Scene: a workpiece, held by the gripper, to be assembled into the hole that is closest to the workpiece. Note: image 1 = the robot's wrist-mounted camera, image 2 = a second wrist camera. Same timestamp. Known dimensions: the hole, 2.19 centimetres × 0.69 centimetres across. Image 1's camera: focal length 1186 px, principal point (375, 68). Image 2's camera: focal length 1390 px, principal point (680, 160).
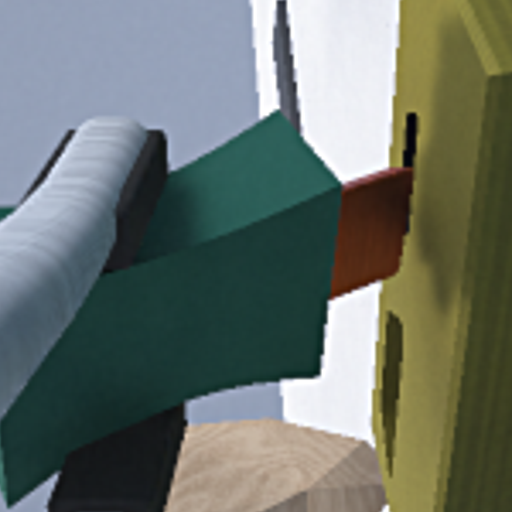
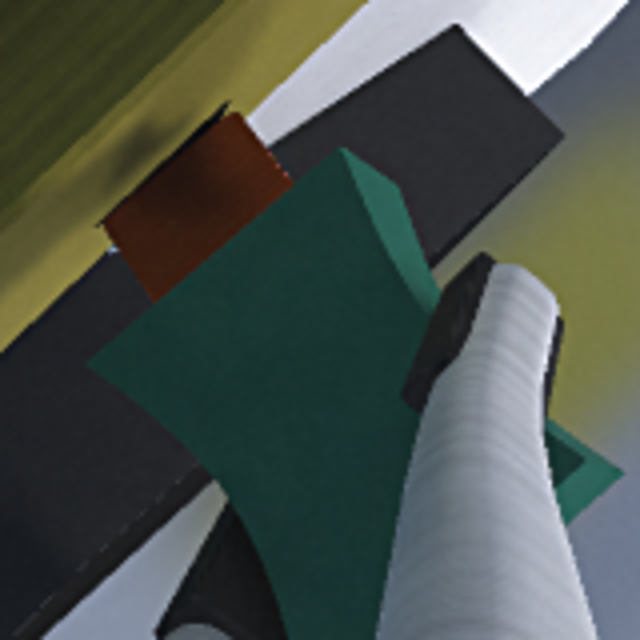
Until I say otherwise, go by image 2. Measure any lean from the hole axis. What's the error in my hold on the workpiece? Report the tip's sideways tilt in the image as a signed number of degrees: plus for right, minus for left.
7°

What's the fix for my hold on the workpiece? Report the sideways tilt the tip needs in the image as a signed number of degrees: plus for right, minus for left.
-7°

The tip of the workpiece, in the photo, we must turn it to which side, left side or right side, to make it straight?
left

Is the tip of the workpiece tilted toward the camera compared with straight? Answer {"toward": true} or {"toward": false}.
{"toward": false}

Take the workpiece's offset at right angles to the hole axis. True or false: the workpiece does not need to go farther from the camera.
False
